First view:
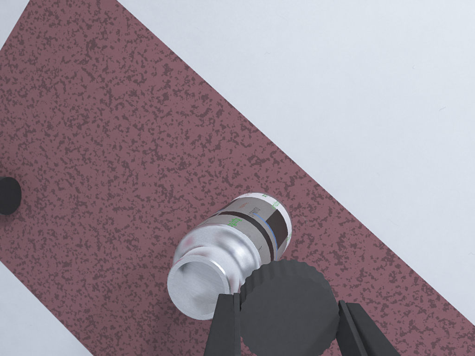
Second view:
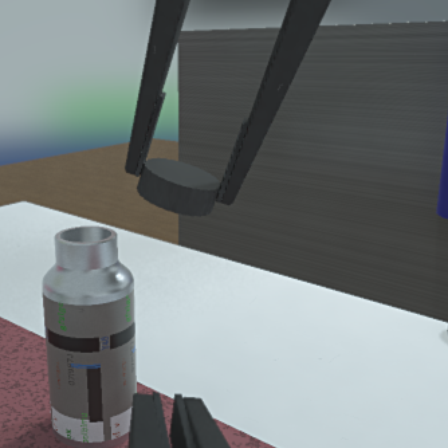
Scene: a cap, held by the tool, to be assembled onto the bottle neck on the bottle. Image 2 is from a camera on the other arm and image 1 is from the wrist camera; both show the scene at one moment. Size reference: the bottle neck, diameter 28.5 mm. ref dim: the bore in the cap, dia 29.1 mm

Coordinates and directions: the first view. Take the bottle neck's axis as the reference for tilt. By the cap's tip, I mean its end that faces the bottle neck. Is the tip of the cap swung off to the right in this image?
No.
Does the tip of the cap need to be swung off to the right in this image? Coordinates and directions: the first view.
Yes.
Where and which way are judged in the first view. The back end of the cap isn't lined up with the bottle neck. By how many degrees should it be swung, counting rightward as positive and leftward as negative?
-17°
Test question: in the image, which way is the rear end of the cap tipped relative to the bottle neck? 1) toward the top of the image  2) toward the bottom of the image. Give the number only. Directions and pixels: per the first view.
2
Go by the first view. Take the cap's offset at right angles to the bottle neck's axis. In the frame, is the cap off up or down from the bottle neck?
up
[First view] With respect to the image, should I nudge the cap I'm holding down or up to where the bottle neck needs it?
down
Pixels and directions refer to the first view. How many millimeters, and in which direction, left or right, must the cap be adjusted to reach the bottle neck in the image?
40 mm, left
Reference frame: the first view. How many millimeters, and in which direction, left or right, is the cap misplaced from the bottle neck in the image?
40 mm, right
